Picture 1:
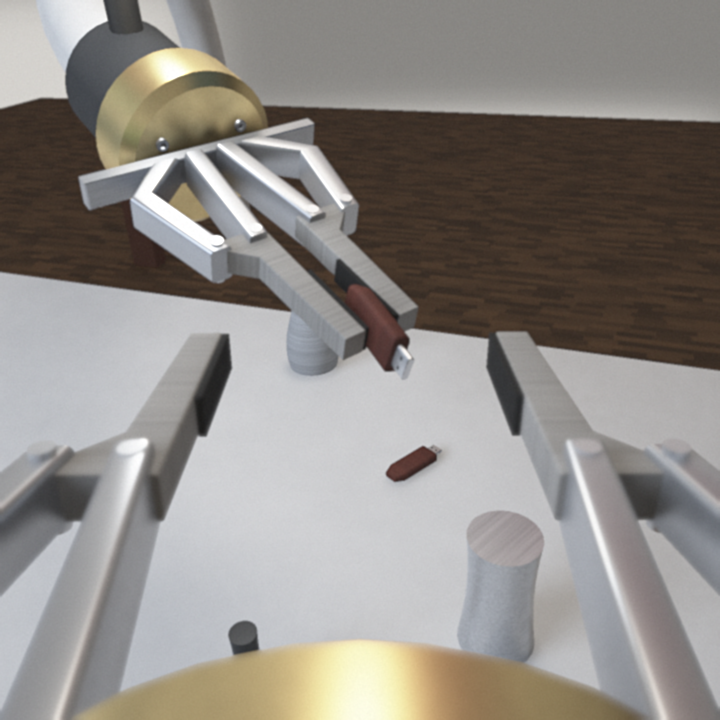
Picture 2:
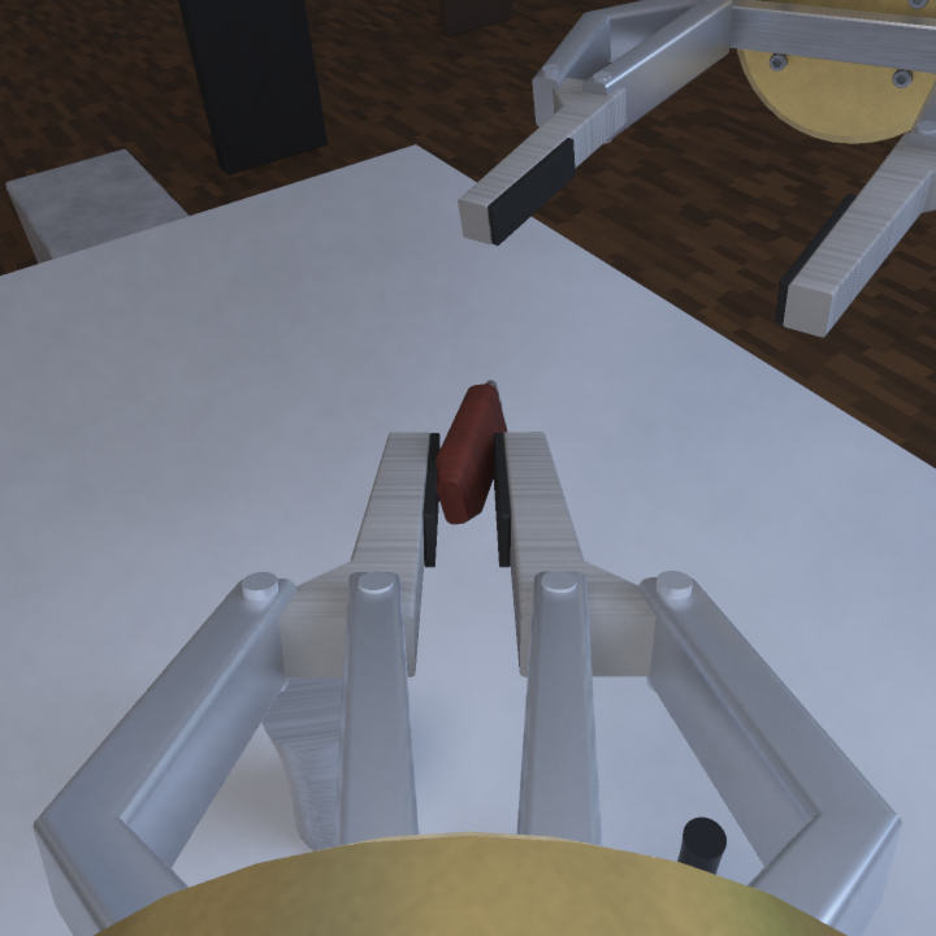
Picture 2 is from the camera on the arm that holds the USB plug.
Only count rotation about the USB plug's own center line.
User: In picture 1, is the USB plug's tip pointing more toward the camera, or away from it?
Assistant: Toward

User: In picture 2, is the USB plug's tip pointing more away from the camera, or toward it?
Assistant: Away

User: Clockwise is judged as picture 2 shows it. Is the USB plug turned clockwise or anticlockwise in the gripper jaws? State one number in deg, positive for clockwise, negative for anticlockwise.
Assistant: -14

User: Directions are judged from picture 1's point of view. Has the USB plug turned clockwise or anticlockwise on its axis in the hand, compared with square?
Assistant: Clockwise

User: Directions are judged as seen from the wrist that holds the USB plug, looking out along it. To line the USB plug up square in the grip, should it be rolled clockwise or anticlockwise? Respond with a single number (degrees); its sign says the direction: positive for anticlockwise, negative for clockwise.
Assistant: -14
